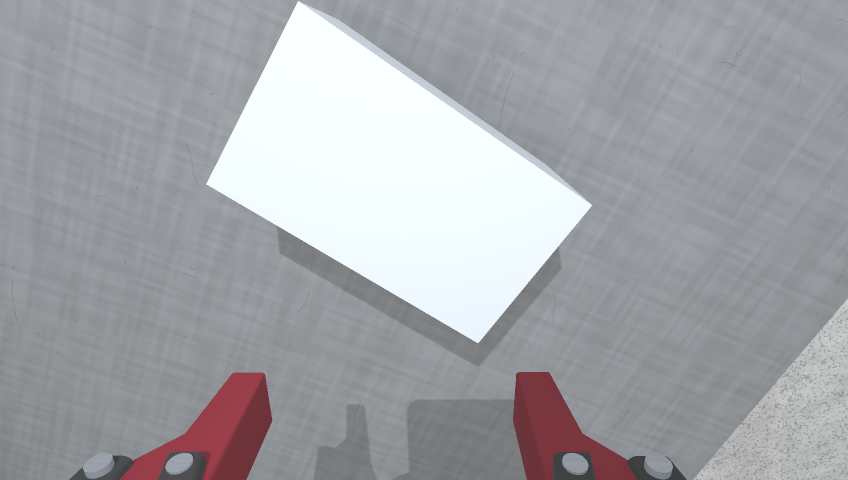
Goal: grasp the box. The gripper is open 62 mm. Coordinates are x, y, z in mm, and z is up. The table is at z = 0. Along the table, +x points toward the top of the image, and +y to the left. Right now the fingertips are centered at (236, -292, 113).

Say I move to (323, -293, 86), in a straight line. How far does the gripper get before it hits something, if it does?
All the way

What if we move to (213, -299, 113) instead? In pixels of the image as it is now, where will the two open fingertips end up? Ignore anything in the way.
(303, 467) and (533, 467)

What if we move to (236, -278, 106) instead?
(226, 380) and (459, 380)

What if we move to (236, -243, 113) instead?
(77, 396) and (320, 396)

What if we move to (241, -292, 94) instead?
(287, 339) and (504, 339)

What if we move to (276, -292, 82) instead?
(286, 210) and (505, 209)

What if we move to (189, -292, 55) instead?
(328, 394) and (481, 393)
